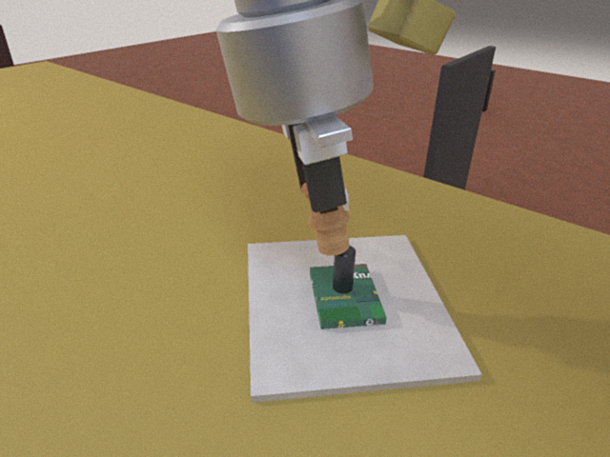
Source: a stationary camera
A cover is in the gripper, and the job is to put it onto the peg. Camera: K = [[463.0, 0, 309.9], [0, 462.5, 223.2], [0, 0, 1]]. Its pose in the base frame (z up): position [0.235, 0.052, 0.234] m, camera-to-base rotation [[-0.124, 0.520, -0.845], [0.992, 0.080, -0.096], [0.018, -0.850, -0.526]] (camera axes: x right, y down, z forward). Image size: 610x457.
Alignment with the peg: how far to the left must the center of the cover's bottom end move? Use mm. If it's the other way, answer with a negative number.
-8.1
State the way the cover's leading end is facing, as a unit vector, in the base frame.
[0.00, 0.19, -0.98]
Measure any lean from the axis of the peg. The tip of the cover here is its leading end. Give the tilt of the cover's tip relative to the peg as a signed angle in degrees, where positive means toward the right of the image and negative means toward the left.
+11°
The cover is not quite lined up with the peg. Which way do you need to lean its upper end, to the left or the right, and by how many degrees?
To the right, 11°
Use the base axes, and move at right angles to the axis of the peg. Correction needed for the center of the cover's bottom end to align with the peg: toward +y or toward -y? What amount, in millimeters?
+y, 8.0 mm
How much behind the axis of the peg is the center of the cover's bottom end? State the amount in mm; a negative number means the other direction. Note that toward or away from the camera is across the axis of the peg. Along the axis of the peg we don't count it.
-2.8
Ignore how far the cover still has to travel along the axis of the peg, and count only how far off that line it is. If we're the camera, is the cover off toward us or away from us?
toward us
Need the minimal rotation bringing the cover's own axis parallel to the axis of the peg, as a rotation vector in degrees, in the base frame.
[-11, 0, 0]
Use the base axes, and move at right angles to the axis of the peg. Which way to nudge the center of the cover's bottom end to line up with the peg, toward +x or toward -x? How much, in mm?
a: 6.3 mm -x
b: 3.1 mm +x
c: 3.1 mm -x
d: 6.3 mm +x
c
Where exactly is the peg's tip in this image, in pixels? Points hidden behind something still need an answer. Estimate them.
[345, 249]
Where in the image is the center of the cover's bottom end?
[333, 246]
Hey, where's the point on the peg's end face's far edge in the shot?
[345, 244]
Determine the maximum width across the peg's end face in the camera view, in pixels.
19 px
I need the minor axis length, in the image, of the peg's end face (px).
11 px
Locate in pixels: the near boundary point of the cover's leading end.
[333, 255]
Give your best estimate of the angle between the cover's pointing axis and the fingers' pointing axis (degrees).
0°
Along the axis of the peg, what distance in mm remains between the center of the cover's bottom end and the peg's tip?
3.7 mm
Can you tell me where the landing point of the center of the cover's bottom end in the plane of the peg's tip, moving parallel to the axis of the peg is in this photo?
[333, 251]
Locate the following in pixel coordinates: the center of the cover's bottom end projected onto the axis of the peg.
[345, 245]
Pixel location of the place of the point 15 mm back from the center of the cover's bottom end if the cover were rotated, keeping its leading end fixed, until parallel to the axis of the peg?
[334, 228]
